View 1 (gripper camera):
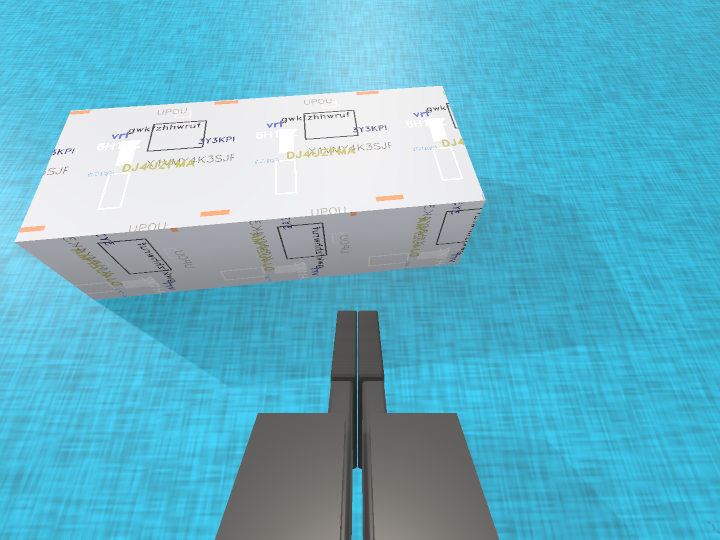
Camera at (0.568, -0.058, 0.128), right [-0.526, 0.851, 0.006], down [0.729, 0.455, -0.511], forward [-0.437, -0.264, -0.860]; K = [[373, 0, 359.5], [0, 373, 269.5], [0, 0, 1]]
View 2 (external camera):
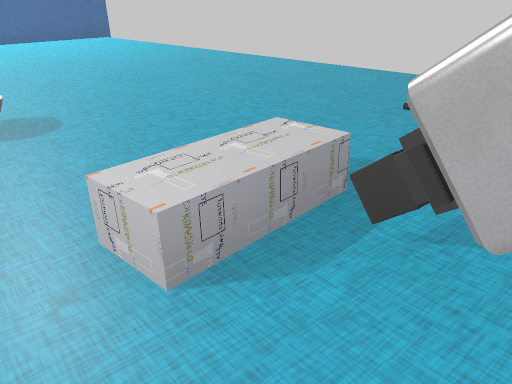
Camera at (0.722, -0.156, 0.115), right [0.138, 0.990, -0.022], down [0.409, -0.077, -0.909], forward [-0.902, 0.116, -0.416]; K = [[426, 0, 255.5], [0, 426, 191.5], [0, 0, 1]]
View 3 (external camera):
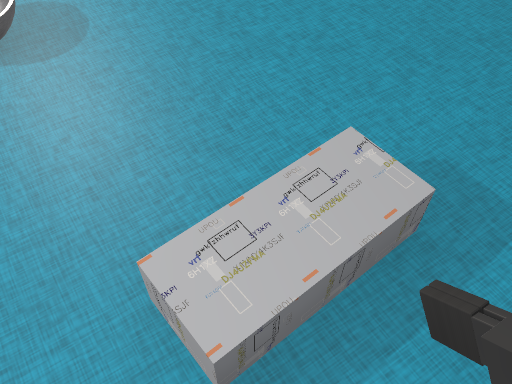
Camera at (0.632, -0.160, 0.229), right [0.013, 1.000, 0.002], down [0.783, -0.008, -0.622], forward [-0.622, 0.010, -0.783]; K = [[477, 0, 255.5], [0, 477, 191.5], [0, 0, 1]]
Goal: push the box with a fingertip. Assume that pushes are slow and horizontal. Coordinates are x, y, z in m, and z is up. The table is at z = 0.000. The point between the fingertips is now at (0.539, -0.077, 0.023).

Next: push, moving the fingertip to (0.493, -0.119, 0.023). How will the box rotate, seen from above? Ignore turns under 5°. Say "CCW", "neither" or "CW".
CCW

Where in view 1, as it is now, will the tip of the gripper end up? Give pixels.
(325, 192)

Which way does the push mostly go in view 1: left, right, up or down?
up

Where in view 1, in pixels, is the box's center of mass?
(272, 190)
